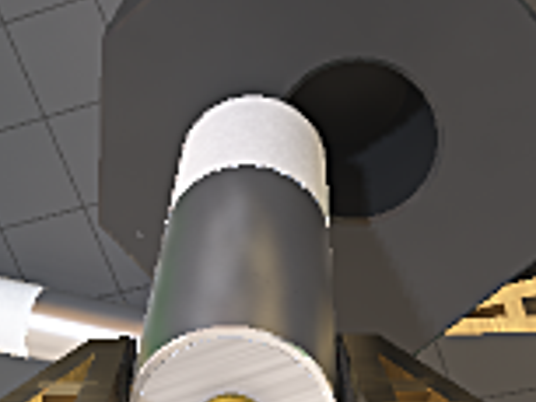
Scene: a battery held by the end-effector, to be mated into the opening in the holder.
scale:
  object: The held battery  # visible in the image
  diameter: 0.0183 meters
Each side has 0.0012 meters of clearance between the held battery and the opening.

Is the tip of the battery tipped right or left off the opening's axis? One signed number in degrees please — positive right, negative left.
2

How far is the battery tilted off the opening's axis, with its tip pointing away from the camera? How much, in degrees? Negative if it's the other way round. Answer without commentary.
-4

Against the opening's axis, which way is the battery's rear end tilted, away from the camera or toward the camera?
away

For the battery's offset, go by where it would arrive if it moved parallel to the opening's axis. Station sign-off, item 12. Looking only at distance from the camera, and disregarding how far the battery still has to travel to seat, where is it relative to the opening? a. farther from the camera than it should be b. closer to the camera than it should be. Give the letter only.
a

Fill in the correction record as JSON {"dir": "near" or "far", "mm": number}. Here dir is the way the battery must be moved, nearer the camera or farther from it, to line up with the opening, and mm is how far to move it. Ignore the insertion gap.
{"dir": "near", "mm": 0.8}

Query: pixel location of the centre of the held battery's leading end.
(253, 164)

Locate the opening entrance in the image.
(356, 143)

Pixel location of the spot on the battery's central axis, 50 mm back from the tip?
(238, 343)

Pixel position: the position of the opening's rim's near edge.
(348, 63)

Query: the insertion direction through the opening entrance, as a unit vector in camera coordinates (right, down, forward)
[0.02, -0.34, 0.94]

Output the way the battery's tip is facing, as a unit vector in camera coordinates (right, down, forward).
[0.05, -0.41, 0.91]

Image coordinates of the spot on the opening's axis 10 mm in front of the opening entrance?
(362, 165)

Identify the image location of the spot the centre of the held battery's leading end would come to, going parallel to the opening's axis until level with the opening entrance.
(253, 161)

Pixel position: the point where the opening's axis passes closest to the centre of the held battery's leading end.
(357, 146)
